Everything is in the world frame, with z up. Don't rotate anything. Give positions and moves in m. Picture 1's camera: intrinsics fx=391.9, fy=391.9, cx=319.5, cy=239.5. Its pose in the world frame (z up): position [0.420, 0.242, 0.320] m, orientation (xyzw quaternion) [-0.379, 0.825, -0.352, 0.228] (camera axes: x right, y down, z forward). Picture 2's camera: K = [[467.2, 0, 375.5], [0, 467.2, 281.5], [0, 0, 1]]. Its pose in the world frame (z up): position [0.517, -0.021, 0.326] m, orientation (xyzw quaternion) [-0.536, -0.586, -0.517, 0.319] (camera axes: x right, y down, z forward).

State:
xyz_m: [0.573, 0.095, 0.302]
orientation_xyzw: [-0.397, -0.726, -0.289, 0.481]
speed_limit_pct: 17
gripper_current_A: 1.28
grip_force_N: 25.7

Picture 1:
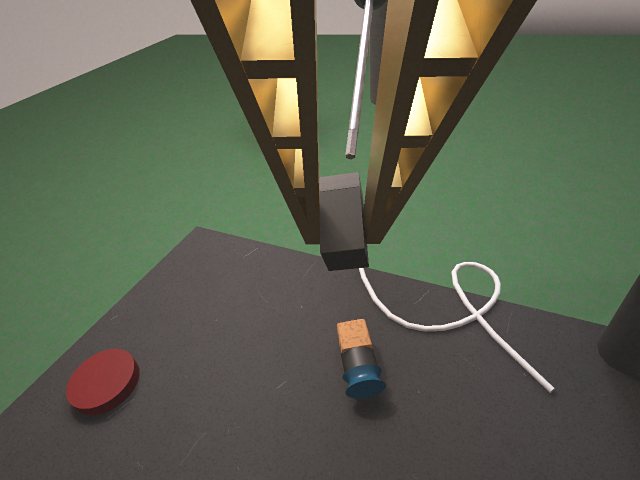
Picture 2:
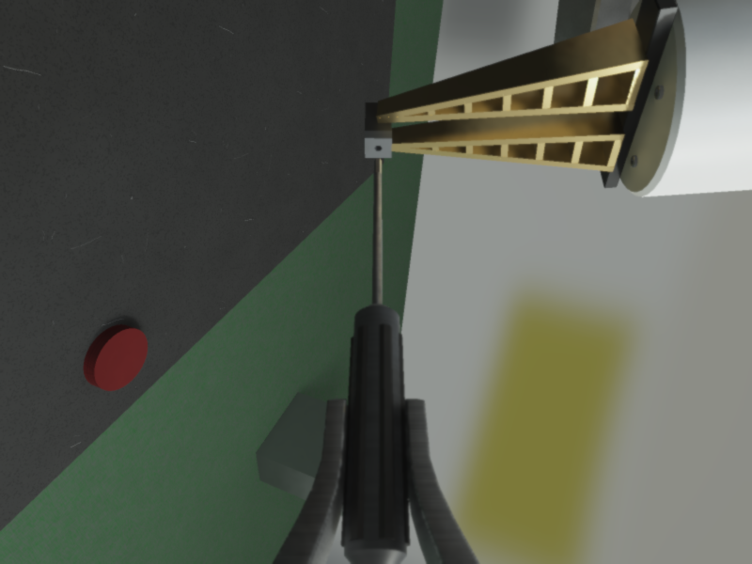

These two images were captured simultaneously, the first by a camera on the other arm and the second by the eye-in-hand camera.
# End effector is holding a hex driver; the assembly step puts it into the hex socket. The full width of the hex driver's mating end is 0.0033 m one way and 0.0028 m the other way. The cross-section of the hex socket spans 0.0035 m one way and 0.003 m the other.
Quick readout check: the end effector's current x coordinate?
0.573
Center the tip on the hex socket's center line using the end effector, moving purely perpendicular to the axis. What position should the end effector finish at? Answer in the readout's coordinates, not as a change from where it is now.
[0.575, 0.097, 0.302]
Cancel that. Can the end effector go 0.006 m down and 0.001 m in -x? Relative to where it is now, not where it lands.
[-0.001, 0.000, -0.006]
